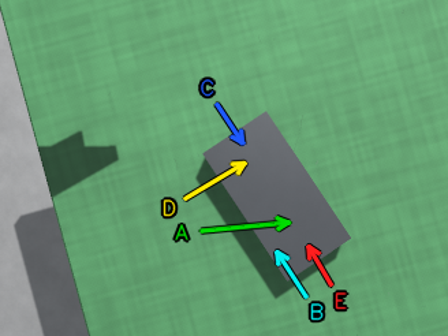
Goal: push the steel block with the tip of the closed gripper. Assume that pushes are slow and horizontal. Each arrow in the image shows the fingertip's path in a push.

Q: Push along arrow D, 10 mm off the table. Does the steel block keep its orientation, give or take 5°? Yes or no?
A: No
